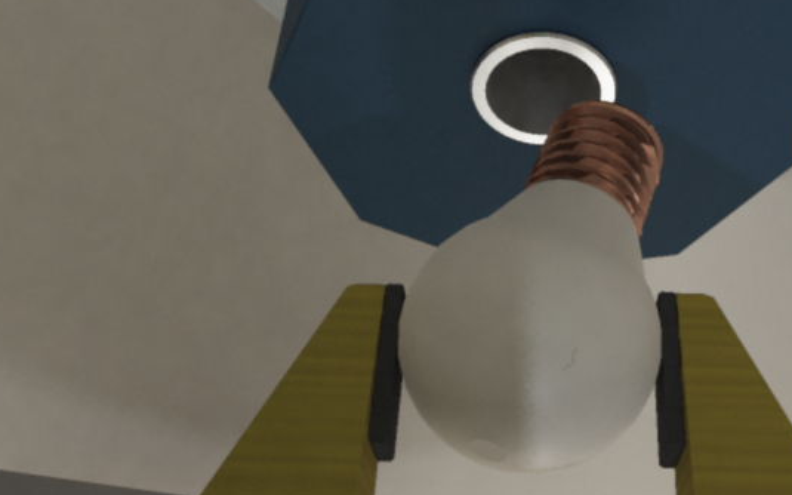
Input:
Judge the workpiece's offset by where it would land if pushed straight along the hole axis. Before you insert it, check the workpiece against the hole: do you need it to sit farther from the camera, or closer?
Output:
Farther
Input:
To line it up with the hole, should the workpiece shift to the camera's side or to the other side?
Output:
the other side
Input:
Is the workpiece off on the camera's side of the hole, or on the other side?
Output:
the camera's side
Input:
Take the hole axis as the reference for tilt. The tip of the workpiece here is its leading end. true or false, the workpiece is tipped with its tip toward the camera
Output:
false
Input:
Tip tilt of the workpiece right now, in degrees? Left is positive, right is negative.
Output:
-16°
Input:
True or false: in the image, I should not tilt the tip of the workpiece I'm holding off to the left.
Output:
False
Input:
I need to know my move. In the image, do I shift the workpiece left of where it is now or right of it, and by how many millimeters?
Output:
Left of it, 9 mm
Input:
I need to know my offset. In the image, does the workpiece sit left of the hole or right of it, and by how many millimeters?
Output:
Right of it, 9 mm
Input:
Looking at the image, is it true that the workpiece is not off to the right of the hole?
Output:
No
